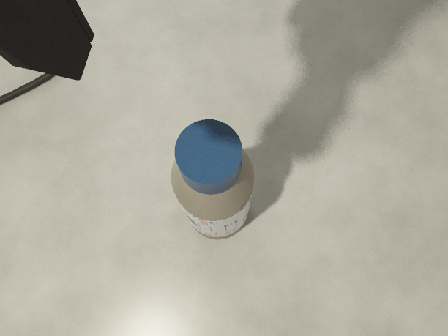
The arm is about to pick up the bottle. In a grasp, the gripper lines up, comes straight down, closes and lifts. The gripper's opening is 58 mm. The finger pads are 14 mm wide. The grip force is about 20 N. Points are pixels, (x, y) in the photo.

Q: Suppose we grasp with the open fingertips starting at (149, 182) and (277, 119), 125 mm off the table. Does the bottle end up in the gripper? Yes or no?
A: No
